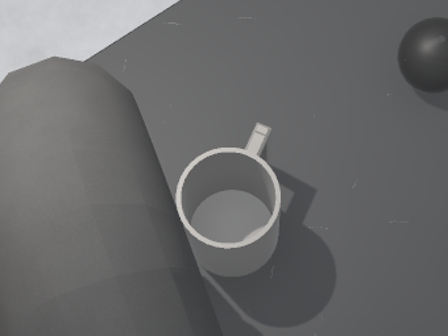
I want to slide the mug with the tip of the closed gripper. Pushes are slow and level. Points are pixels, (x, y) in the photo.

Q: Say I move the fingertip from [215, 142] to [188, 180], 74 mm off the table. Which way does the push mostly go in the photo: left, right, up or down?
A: down

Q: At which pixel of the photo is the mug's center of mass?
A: [233, 210]

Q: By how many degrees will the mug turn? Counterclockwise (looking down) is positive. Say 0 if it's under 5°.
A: 30
